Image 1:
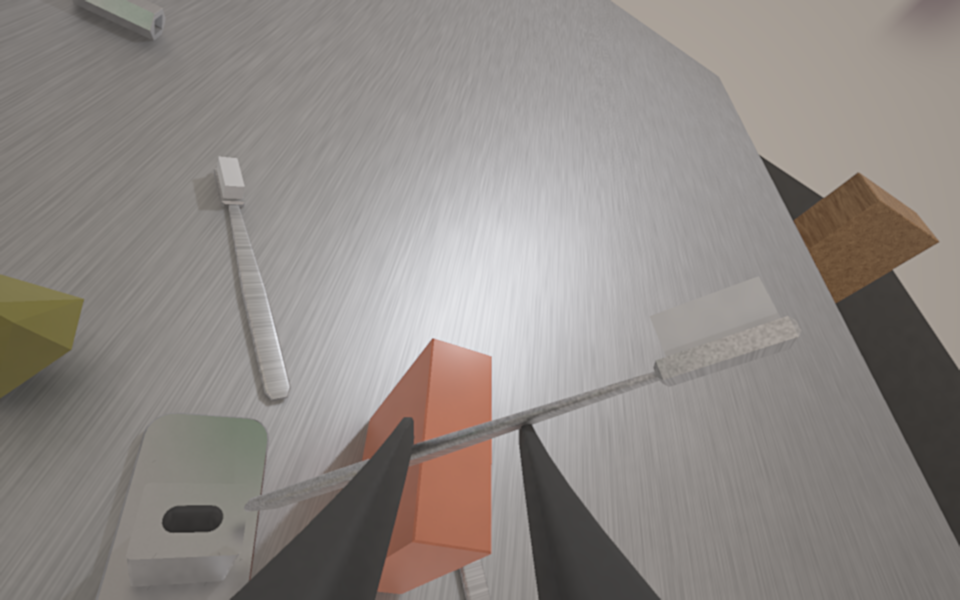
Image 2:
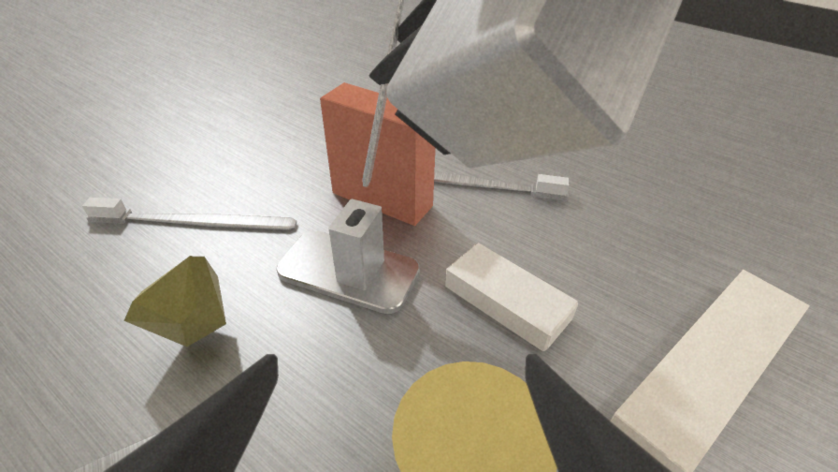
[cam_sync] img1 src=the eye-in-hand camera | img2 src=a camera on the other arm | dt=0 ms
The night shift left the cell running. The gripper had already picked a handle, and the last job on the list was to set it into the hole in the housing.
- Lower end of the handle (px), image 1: x=254, y=506
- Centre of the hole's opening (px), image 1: x=193, y=518
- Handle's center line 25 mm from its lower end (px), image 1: x=324, y=483
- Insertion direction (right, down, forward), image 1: [-0.47, 0.57, 0.68]
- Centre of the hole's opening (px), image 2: x=355, y=217
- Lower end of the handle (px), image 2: x=365, y=186
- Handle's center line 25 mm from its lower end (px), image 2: x=374, y=139
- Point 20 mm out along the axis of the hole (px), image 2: x=352, y=187
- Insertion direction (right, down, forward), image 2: [-0.01, 0.73, 0.68]
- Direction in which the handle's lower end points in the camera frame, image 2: [-0.21, 0.96, 0.18]
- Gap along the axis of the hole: 0.0109 m
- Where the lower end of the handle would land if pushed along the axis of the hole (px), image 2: x=366, y=202
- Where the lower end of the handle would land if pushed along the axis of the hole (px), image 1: x=248, y=517
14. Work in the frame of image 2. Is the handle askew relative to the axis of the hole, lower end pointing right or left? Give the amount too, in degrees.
Left, 16 degrees
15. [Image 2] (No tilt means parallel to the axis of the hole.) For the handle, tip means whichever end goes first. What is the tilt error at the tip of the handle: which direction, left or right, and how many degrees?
Left, 16°
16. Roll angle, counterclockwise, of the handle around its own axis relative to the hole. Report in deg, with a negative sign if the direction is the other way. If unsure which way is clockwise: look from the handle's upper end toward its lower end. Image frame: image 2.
13
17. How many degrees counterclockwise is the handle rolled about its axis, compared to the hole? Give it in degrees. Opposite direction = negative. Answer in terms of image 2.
13
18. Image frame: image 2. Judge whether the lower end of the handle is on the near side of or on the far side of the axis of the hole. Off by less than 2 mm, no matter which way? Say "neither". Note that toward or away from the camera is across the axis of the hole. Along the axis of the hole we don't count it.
Far side
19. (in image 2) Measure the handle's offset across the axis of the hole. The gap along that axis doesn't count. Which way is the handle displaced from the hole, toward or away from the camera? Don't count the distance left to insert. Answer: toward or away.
away
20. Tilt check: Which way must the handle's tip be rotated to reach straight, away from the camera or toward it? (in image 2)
The tip must be rotated 31° away from the camera.
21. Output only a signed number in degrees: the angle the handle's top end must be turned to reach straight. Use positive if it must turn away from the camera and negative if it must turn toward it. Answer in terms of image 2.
-31
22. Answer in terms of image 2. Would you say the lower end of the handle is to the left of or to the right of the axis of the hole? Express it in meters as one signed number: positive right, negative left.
0.0066
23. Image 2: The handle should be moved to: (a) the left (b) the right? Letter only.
a
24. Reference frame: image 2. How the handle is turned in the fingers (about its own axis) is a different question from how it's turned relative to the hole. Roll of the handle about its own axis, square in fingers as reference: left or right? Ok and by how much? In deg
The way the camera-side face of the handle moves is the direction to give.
Right, 29 degrees
